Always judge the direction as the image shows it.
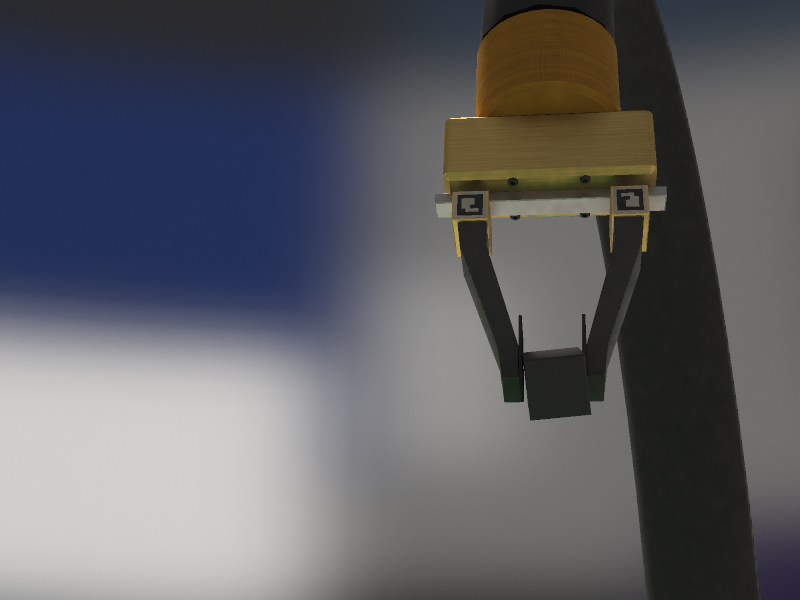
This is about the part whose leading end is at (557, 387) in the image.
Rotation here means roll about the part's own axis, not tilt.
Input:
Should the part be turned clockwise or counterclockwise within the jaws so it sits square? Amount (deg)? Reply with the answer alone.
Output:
5 degrees clockwise
